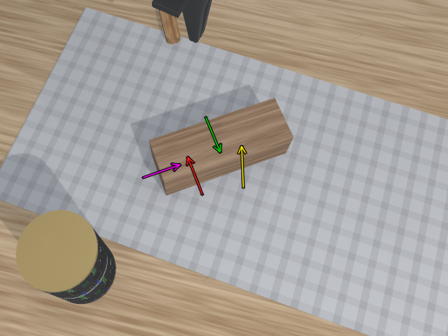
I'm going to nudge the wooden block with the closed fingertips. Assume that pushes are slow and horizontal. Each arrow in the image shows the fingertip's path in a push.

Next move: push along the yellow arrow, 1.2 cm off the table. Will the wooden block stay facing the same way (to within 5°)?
No.
